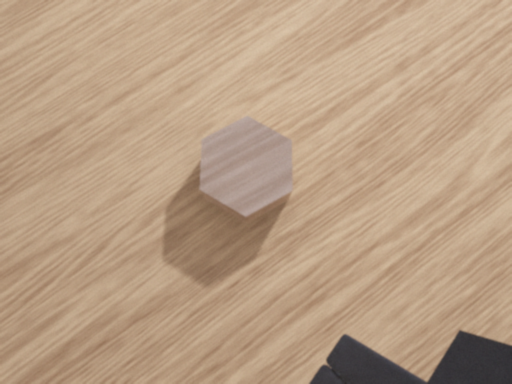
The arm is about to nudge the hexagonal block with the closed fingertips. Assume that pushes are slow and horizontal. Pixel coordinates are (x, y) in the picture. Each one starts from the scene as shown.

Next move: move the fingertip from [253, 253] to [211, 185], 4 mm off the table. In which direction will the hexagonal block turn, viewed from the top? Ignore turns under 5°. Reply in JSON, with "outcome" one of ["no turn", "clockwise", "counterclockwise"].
{"outcome": "clockwise"}

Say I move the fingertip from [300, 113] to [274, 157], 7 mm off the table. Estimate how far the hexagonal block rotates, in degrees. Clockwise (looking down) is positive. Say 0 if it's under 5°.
9

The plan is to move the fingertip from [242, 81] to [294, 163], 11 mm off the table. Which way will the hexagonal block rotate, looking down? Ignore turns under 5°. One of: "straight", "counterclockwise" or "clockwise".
clockwise

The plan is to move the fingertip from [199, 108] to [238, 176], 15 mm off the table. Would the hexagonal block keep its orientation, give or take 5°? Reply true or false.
false

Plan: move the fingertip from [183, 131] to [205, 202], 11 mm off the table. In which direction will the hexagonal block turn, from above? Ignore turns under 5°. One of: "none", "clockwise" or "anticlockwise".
anticlockwise

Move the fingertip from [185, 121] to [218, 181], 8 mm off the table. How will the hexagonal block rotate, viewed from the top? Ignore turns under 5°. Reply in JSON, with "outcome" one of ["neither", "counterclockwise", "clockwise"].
{"outcome": "counterclockwise"}
